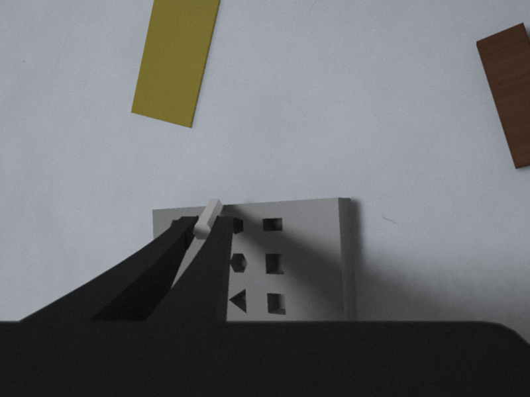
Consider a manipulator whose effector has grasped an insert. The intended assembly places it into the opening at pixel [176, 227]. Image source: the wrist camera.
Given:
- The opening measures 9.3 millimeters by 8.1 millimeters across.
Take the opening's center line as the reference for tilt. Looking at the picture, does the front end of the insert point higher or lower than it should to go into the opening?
higher
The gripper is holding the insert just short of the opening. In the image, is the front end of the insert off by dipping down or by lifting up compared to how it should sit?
up
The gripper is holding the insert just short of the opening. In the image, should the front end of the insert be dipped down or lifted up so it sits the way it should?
down
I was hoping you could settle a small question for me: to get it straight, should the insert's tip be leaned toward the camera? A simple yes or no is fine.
Yes
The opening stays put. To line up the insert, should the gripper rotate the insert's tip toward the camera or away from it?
Rotate the tip 29.3° toward the camera.
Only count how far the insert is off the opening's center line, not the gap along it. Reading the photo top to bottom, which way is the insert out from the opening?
Toward the top
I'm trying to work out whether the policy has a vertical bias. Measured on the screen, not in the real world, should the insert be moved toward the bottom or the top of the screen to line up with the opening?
Bottom
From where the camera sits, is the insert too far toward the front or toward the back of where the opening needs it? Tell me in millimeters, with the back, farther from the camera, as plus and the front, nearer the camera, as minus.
-30 mm
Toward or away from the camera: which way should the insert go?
Away from the camera
